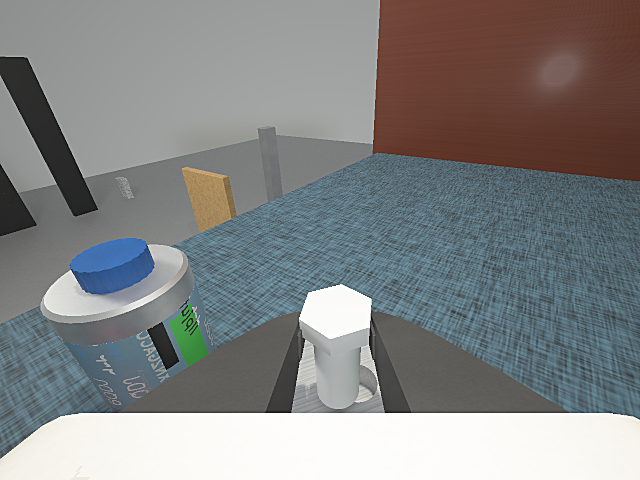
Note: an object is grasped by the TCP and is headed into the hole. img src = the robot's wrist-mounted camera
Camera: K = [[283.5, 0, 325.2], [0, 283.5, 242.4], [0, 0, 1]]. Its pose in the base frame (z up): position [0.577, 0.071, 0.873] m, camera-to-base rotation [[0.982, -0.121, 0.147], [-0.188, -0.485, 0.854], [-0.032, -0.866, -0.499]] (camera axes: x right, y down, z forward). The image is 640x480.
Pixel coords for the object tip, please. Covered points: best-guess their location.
[337, 390]

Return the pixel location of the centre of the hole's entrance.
[356, 382]

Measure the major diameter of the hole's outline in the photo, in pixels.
42 px

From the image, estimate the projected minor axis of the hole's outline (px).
37 px

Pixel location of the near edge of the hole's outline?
[356, 402]

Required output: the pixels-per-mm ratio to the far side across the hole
1.9

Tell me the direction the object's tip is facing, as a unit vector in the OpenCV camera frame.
[0.03, 0.87, 0.50]

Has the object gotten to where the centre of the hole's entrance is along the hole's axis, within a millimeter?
Yes

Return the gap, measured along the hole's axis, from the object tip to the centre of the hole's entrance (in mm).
0.2 mm

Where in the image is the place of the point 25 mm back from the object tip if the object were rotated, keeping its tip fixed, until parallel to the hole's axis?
[337, 355]

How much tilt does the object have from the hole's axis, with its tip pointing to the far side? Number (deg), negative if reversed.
0.0

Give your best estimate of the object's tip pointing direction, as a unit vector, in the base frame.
[0.00, 0.00, -1.00]

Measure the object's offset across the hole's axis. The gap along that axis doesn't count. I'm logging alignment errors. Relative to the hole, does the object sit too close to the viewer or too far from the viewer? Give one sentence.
It sits too close to the viewer.

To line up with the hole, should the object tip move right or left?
Right

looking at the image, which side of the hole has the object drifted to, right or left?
left

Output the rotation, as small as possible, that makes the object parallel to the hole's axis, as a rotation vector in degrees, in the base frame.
[0, 0, 0]

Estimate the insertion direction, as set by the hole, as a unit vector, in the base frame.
[0.00, 0.00, -1.00]
